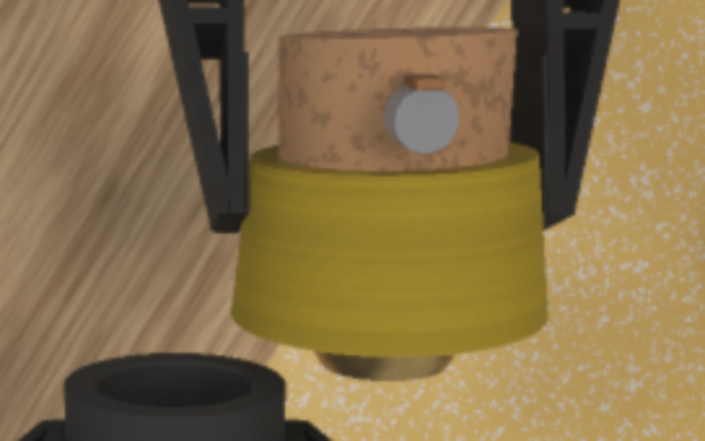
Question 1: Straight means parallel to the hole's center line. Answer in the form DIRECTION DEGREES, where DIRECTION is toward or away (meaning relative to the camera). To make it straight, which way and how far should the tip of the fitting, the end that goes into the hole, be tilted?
toward 3
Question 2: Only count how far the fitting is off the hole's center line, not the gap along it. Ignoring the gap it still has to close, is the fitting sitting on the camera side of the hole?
No
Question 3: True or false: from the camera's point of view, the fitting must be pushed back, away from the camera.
False
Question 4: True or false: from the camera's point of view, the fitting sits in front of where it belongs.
False
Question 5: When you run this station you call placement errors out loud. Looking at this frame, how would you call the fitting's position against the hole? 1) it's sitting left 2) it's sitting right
2
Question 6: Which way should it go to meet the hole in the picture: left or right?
Left
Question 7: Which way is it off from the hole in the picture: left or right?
Right
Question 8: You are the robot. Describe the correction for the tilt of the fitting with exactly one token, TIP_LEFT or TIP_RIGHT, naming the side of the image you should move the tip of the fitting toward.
TIP_LEFT
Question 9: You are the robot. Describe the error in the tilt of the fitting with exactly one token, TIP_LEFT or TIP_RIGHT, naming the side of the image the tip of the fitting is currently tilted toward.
TIP_RIGHT
